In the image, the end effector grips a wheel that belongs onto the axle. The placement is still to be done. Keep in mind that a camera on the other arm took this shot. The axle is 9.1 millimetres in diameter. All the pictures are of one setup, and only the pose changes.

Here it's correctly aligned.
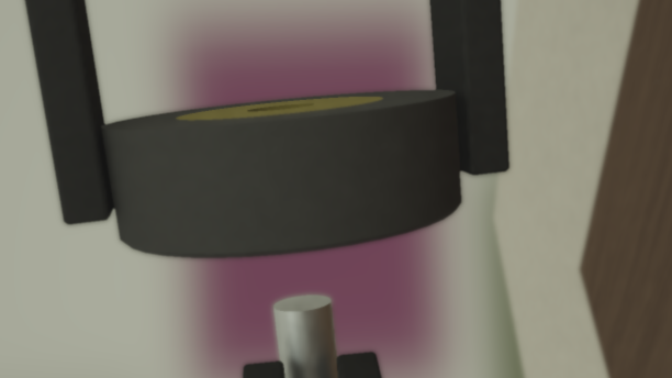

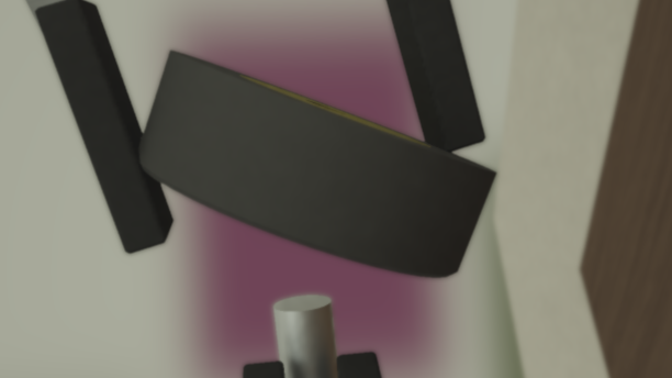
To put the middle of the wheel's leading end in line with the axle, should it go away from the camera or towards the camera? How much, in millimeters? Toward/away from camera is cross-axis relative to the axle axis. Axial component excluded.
towards, 1.3 mm
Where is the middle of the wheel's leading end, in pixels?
(299, 214)
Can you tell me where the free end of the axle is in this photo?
(302, 302)

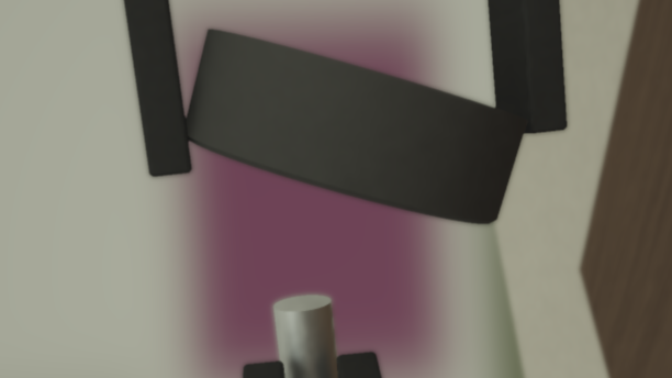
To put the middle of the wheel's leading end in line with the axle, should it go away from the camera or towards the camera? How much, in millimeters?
towards, 8.2 mm
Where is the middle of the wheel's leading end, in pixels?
(340, 178)
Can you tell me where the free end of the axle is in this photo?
(302, 302)
